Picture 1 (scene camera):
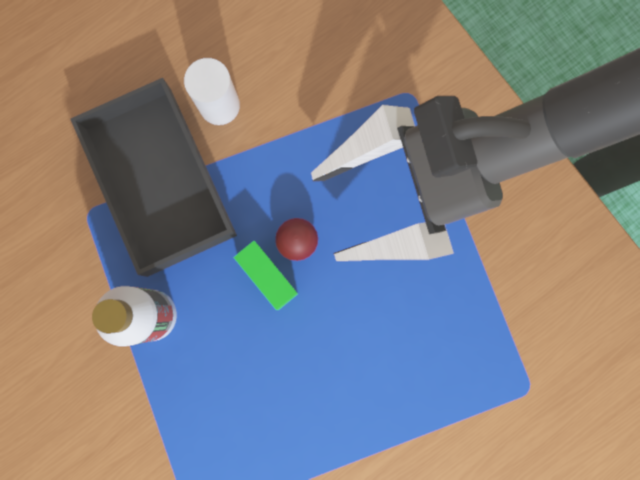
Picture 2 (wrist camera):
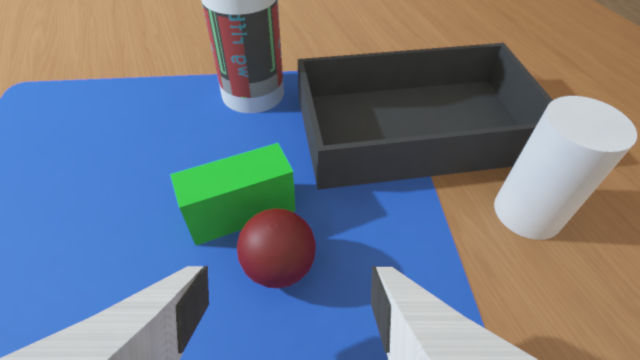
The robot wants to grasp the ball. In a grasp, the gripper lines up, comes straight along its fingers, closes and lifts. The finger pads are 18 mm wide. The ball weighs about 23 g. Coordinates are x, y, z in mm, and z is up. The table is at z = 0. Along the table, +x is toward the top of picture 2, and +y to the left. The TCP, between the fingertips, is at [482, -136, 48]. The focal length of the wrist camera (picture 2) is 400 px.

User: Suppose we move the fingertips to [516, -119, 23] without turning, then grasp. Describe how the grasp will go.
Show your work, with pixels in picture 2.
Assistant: Open fingertips: [199, 247] and [330, 247]
Their height above the table: 23 mm
Way in: clear.
The fingers overlap it by 19 mm from their tips.
Width at the pads: 40 mm
Once gripped, the pads press on it about 10° from head-on.
Weight: about 23 g
Center of mass: [276, 247]
The pads can hold that.
Answer: It's held firmly, and lifts cleanly.

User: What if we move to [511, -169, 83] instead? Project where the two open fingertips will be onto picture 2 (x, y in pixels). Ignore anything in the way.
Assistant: [285, 182] and [454, 183]

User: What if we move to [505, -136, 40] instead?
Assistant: [220, 249] and [365, 249]

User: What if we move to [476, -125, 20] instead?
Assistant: [195, 323] and [343, 323]

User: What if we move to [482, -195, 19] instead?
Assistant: [342, 313] and [485, 313]

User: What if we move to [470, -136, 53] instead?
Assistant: [201, 307] and [375, 307]

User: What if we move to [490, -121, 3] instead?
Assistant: [201, 310] and [334, 310]

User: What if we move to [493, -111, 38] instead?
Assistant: [165, 272] and [315, 272]
